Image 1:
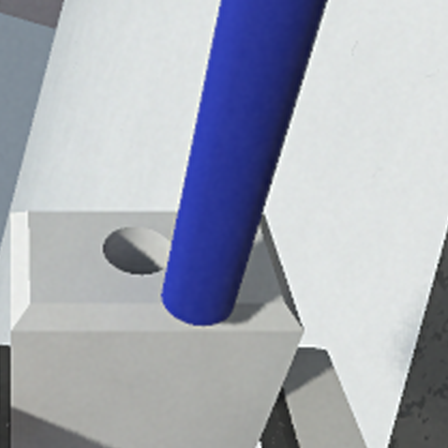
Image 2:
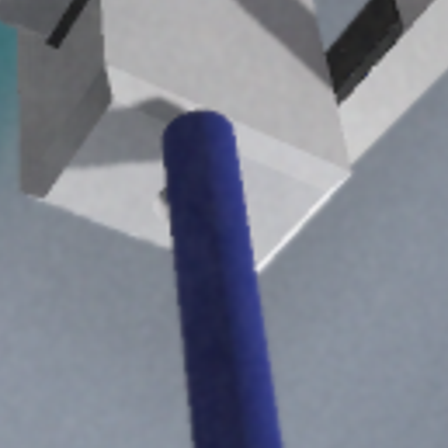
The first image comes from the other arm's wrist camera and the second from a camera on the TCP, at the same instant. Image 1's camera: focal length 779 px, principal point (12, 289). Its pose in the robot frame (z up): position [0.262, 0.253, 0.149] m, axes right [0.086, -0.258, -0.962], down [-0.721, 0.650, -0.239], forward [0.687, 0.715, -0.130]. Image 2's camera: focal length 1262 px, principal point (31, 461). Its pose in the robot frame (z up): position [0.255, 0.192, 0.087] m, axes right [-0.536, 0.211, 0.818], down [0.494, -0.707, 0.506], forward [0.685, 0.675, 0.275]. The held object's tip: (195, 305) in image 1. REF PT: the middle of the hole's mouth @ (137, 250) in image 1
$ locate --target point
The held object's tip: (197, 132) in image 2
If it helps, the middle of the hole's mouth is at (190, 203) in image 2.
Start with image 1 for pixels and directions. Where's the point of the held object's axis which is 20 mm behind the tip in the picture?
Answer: (234, 151)
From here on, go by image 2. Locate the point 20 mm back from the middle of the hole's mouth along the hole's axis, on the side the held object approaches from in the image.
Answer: (206, 340)
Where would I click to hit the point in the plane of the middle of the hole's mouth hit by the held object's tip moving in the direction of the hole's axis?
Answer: (196, 130)
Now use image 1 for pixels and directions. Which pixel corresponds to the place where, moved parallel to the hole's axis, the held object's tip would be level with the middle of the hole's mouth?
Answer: (195, 308)
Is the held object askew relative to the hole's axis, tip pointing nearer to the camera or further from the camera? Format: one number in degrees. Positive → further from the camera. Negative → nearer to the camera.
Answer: 0
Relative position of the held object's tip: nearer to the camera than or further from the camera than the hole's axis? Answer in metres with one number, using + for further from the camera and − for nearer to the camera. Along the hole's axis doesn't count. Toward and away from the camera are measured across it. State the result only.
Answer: -0.0072
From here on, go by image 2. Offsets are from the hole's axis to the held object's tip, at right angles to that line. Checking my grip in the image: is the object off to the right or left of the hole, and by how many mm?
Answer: Right, 1.6 mm
